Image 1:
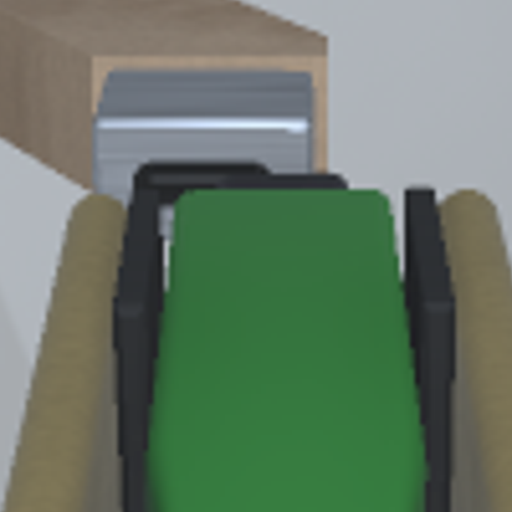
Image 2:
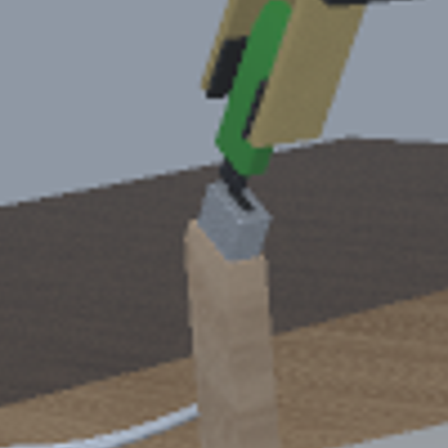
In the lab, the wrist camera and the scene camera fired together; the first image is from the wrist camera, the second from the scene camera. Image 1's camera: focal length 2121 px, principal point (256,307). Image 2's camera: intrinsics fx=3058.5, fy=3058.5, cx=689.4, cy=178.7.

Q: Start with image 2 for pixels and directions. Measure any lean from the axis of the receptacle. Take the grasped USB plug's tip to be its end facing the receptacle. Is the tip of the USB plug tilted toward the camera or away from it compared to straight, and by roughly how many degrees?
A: Toward the camera, 1.6°
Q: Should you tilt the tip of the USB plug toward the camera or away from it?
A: away
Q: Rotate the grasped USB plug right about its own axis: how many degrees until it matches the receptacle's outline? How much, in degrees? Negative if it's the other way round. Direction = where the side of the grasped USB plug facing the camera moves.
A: -0.7
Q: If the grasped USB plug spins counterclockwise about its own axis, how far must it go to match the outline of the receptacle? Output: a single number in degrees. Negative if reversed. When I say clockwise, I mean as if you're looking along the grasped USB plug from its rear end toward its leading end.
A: -0.7
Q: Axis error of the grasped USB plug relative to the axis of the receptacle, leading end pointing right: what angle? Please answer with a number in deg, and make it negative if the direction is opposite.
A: -0.8
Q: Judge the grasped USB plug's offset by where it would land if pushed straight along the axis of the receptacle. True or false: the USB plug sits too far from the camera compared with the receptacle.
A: True
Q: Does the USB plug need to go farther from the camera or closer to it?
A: Closer to the camera, by 4 mm.
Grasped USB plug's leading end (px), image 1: (282,190)
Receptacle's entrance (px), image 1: (203,184)
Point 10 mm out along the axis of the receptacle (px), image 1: (196,242)
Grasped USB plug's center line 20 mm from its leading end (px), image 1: (284,328)
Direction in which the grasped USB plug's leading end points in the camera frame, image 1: [0.01, -0.42, 0.91]
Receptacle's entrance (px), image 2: (240,199)
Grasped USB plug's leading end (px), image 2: (230,184)
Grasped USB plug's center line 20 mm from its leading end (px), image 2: (255,109)
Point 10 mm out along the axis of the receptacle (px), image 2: (252,163)
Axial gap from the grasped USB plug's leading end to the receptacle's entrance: 0 mm
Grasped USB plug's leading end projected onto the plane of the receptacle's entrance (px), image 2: (230,185)
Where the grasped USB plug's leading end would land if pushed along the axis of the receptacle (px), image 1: (282,189)
